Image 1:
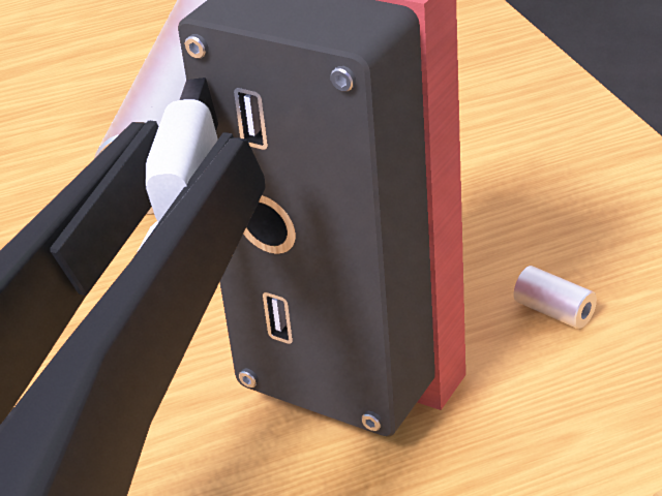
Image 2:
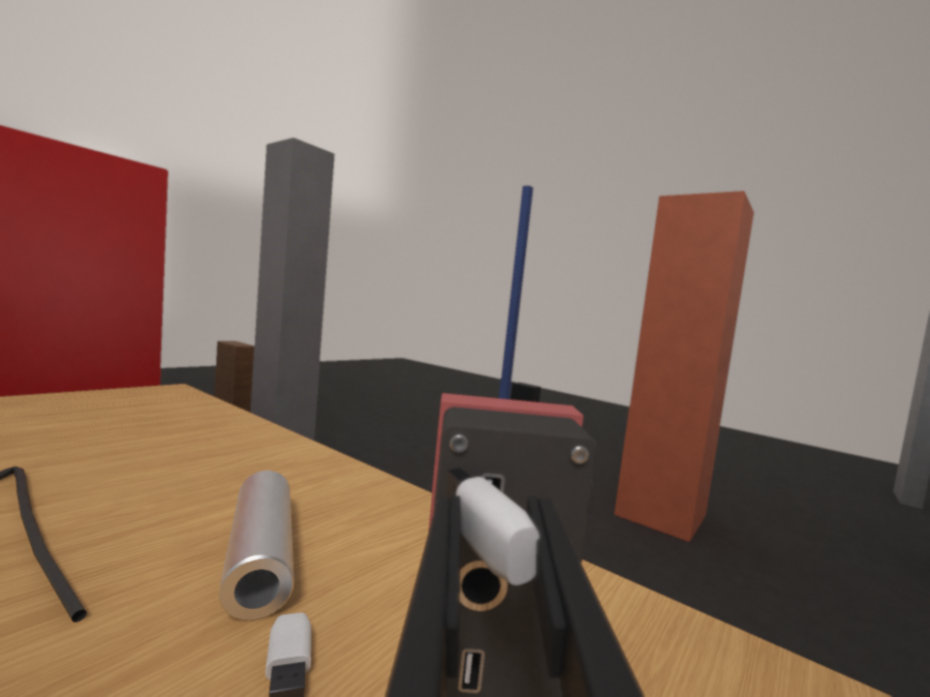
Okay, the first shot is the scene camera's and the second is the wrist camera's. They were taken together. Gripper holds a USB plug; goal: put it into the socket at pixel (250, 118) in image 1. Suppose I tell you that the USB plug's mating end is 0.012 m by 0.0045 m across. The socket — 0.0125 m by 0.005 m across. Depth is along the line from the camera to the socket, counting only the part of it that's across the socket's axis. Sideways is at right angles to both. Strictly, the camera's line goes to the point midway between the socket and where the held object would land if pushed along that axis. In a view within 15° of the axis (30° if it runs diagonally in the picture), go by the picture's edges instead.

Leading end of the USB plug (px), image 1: (202, 101)
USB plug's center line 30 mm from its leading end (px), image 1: (177, 180)
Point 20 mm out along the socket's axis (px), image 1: (198, 166)
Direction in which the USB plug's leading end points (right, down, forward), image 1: [0.10, -0.60, 0.79]
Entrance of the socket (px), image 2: (490, 497)
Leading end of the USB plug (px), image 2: (453, 488)
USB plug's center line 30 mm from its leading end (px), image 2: (506, 539)
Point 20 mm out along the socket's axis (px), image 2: (496, 530)
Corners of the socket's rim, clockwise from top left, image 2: (484, 476), (501, 477), (497, 518), (480, 516)
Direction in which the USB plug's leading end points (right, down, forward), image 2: [-0.44, -0.13, 0.89]
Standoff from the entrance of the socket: 1.2 mm
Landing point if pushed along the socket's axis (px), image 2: (453, 486)
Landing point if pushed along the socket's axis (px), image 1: (205, 99)

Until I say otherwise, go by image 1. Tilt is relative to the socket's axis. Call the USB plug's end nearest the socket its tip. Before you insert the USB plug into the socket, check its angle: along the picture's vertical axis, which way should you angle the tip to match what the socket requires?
Down

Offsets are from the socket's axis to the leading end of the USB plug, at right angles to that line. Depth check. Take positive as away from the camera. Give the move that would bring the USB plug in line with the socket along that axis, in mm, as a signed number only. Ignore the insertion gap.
-6.6

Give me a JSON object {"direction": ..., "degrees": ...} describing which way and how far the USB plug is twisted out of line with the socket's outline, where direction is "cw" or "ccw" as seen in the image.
{"direction": "ccw", "degrees": 6.0}

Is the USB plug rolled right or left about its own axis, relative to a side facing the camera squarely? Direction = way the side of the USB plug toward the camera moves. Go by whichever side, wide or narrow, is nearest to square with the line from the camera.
Left

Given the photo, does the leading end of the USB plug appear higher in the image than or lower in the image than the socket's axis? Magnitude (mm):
Higher, 9.6 mm

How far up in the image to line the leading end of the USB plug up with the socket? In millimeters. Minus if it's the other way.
-9.6

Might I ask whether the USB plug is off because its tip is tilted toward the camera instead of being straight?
No
